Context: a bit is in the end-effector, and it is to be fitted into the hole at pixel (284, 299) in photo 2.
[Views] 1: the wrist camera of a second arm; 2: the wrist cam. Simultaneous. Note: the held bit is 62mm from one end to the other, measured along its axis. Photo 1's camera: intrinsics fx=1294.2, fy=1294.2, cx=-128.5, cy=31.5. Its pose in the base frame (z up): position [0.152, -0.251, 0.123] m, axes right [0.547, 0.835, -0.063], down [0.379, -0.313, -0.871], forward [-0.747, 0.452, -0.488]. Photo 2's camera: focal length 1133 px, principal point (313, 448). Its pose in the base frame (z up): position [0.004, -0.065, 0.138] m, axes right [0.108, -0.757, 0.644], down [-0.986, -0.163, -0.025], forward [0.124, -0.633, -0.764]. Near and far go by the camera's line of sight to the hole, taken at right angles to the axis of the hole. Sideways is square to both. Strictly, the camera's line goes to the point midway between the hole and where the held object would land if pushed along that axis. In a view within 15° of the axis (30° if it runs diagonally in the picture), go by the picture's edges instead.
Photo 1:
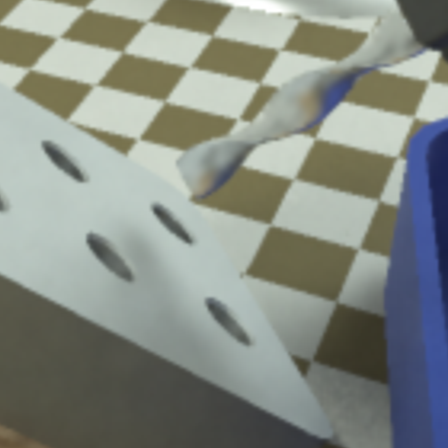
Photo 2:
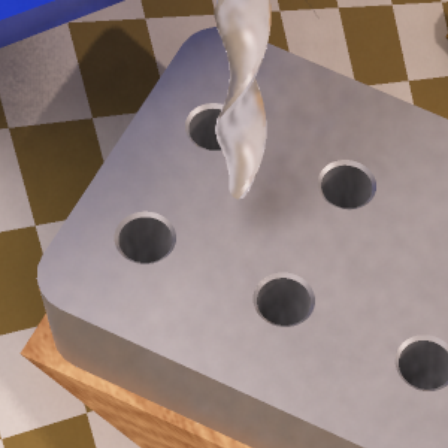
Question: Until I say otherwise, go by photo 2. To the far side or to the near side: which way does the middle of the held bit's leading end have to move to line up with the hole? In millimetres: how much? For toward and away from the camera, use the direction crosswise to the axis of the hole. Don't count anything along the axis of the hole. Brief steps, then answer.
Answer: Photo 2: leading end at (239, 182), hole at (284, 299)
Photo 1: leading end at (187, 179), hole at (65, 161)
Let g be the gap along the axis, d the offset away from photo 2's camera, and s the offset to the right in photo 2
s ≈ -6.9 mm
In photo 2 it looks 14.3 mm out along the axis: 0.5 g + 0.87 d + 0.04 s = 14.3
In photo 1 it looks 8.7 mm out along the axis: 0.96 g - 0.16 d - 0.25 s = 8.7
Solving: g = 9.2 mm, d = 11.5 mm
Answer: 11.5 mm to the near side
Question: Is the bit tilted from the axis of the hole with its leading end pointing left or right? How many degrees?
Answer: 1° right
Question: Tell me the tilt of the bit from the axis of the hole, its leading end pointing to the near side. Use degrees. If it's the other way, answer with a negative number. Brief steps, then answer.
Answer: If it were straight, the bit would be seen about 35° from end-on
It's seen about 49° from end-on
Its tail end leans 49 - 35 = 14° to the far side, so its leading end points to the near side
Answer: 14
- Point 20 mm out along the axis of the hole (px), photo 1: (162, 51)
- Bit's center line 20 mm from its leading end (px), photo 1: (314, 94)
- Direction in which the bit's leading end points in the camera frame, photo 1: [-0.69, 0.58, 0.44]
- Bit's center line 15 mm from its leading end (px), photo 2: (241, 85)
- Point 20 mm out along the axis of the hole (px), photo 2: (294, 214)
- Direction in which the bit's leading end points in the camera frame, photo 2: [-0.07, 0.58, 0.81]
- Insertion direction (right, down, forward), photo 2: [-0.08, 0.38, 0.92]
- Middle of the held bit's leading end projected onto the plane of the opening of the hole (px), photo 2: (238, 222)
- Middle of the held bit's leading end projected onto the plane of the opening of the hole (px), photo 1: (141, 229)
